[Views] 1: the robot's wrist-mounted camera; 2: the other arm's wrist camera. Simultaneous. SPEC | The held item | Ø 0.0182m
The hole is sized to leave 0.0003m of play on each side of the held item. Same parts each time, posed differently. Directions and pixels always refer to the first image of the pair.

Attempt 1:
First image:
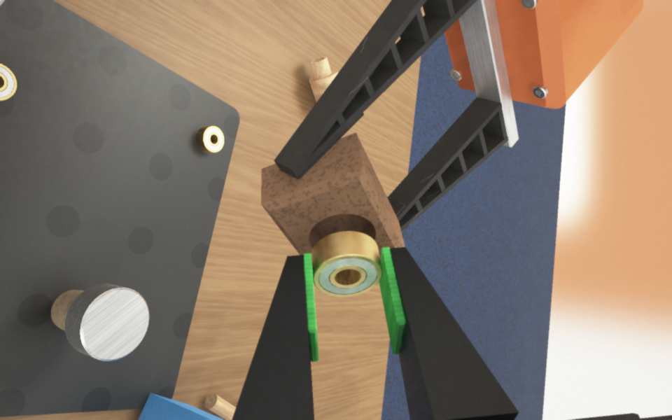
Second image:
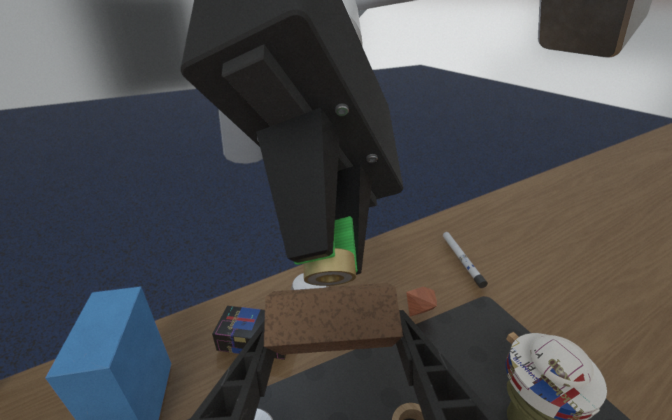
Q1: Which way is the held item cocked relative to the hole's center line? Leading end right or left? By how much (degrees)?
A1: 0°
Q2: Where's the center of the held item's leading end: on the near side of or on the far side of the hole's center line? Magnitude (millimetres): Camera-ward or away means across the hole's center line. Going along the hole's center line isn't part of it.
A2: 0.0 mm
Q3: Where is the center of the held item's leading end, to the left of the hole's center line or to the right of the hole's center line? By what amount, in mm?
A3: 0.0 mm

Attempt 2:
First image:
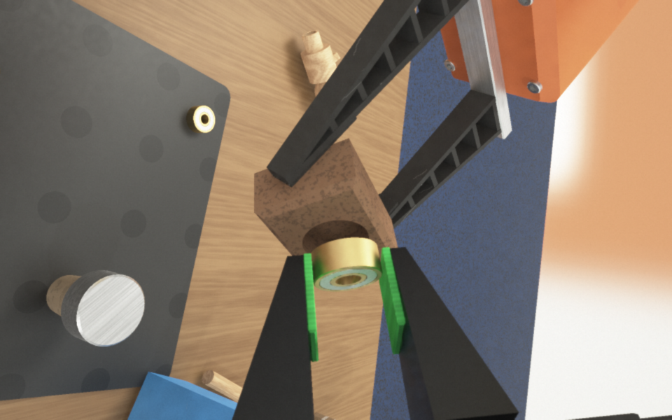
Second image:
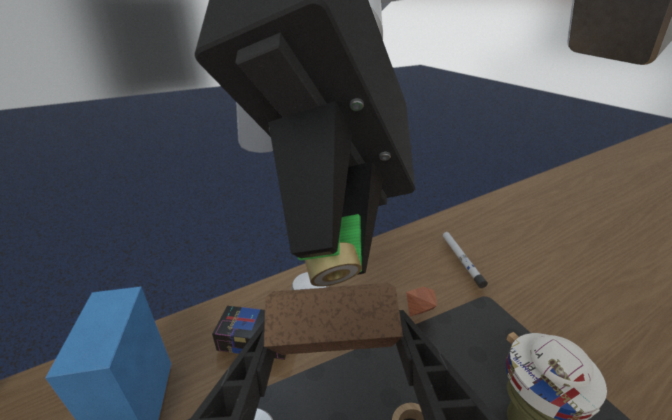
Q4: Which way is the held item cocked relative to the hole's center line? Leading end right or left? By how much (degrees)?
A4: 1° left
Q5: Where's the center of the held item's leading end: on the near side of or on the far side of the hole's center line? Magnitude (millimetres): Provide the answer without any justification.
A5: 3.0 mm to the near side
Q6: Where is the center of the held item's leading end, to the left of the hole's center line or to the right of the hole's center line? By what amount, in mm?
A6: 1.8 mm right
